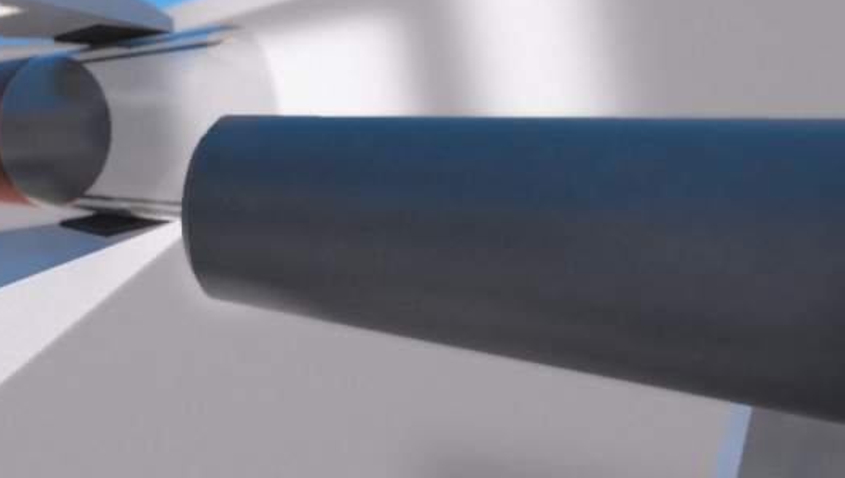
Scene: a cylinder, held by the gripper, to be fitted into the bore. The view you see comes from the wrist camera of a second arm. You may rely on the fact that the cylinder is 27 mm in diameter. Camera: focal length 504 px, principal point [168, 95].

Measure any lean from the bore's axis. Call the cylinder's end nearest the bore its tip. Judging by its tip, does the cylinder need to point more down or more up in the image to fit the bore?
down
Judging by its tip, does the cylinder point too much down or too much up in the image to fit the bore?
up
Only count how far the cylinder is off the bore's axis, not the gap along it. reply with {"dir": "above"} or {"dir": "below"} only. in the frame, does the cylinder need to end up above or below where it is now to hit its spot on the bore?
{"dir": "above"}
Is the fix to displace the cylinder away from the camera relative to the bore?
Yes
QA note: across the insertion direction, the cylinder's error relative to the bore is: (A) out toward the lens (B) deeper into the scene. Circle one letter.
A
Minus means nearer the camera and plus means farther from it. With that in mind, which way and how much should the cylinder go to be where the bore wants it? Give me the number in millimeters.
+12.0 mm
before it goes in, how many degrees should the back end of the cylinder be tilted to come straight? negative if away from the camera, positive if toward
+6.8°
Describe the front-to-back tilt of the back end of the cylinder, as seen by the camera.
Leaning away from the camera
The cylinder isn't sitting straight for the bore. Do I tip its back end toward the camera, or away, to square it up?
Toward
